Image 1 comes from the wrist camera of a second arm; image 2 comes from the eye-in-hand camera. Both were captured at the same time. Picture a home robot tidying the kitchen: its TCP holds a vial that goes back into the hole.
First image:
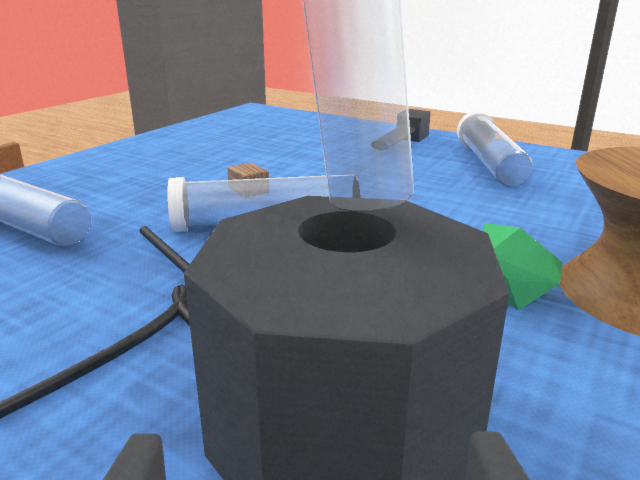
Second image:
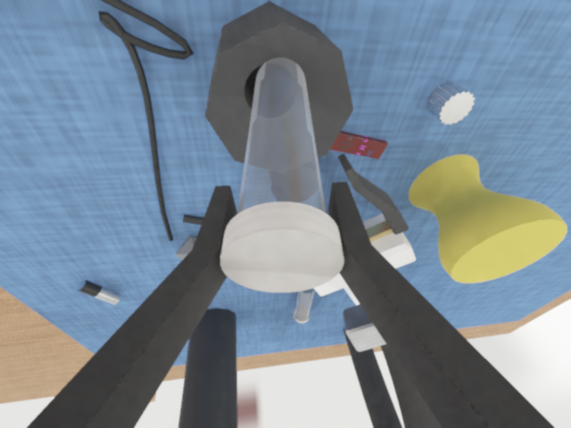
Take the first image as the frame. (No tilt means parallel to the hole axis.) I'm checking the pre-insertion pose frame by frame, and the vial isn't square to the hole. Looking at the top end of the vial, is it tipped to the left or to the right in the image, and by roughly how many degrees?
To the left, about 8°
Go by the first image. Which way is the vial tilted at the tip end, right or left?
Right
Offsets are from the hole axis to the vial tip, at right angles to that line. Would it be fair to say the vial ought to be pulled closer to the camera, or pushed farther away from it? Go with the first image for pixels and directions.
pulled
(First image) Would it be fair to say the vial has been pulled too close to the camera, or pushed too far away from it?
pushed
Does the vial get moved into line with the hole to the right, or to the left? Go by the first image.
left
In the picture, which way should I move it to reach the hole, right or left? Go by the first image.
left
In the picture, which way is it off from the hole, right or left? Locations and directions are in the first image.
right
